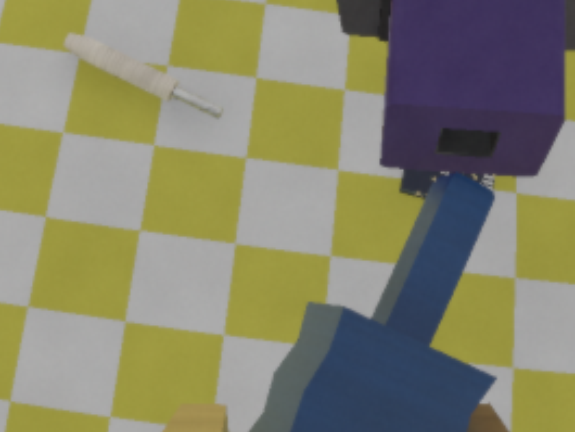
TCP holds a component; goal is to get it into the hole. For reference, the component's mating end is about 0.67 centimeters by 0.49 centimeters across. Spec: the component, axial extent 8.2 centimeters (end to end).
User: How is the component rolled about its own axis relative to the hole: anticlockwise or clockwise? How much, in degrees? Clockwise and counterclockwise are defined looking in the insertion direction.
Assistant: 14.8° clockwise

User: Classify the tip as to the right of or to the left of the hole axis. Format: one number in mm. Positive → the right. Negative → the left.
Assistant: 0.0

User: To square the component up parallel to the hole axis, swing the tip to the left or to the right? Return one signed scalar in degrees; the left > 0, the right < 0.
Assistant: 20.8

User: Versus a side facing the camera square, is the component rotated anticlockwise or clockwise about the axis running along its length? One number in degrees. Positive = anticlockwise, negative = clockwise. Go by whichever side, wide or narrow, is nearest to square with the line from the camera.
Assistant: -14.6

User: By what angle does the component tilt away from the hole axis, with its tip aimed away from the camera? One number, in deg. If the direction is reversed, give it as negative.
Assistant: -5.3

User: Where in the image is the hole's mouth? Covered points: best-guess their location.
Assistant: [467, 143]

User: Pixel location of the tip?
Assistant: [466, 183]

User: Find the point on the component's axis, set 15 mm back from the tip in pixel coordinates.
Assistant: [405, 319]

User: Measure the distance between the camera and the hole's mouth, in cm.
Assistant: 11.8 cm

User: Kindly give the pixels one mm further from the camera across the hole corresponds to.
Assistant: 3.3

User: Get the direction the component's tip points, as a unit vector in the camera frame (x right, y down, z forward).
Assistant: [0.43, -0.88, 0.20]

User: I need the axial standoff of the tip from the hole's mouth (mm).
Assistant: 4.5

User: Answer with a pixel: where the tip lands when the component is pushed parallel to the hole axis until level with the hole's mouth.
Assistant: [467, 142]
